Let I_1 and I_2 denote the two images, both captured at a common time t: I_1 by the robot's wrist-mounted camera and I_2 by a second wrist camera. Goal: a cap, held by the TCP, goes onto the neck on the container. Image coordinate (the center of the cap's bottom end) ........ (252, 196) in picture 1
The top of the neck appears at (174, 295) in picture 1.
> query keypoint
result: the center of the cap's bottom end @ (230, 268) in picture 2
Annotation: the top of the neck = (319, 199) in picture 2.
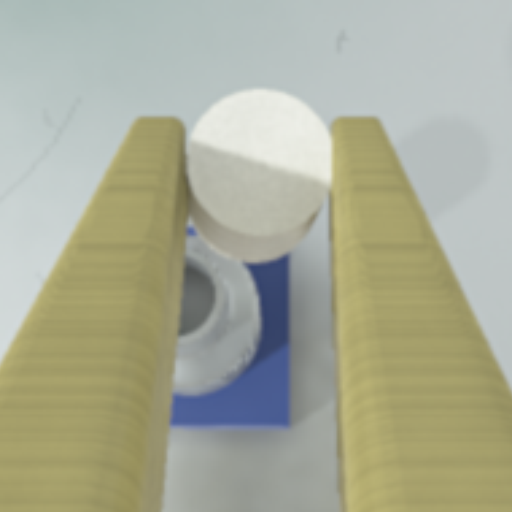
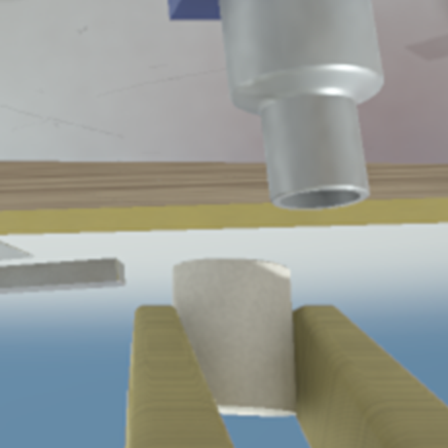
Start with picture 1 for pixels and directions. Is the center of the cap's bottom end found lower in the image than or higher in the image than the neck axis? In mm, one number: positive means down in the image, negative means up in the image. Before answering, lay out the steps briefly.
Leading end at (252, 196), neck at (174, 295)
Gap along the axis ≈ 8.2 mm
Pushed straight on, it lands at (253, 208)
Its miss has a component of 87.1 px up in the image
Scale that way ≈ 7.17 px/mm
Offset = 87.1 / 7.17 = 12.1 mm
=> -12.1
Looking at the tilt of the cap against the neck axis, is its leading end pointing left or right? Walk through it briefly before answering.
Leading end at (252, 196)
20 mm back along its center line: (260, 164)
If it were straight, that would be at (248, 164)
The difference has a component of 12.0 px right
At about 8.25 px/mm, that's 12.0 / 8.25 = 1.5 mm
Its back end leans asin(1.5 / 20) = 4° that way, so its leading end points left
=> left
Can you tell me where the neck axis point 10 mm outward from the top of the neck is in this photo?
(168, 285)
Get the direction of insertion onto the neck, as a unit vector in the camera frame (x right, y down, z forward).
[0.00, 0.27, 0.96]
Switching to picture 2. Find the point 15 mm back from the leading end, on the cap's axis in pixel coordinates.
(232, 366)
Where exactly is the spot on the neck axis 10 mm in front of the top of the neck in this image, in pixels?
(328, 266)
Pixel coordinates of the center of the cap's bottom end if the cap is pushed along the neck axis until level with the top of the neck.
(225, 217)
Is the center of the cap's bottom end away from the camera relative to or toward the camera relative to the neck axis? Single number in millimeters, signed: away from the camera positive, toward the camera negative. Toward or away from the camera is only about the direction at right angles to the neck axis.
8.0
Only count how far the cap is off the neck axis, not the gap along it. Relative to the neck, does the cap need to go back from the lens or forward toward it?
Forward toward the lens, 8.0 mm.
